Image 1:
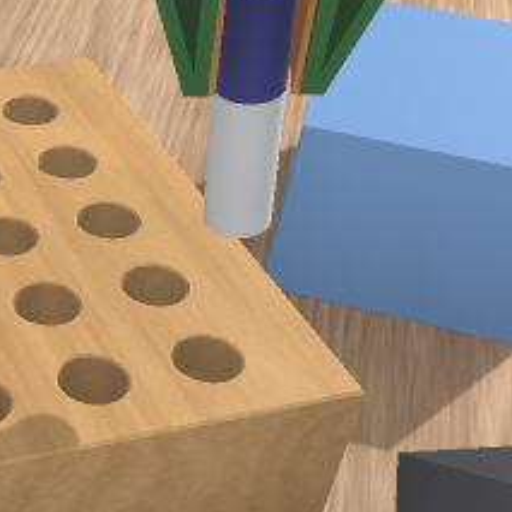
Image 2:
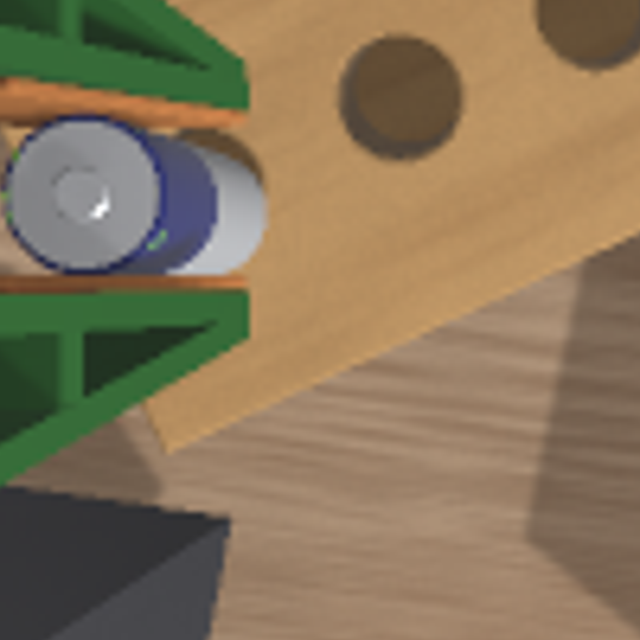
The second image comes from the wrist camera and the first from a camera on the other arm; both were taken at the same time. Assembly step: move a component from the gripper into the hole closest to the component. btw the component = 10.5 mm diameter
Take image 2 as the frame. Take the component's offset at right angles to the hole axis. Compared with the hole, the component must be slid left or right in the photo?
Left
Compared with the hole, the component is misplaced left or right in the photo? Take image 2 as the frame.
Right
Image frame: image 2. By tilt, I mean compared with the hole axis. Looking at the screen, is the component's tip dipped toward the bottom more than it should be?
Yes
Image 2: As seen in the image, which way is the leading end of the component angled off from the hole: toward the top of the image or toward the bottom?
bottom
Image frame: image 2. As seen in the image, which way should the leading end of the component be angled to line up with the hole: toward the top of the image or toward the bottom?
top
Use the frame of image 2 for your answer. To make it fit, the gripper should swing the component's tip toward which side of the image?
Left
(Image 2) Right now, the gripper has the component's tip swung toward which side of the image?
Right
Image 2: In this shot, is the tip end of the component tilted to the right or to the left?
It's tilted to the right.
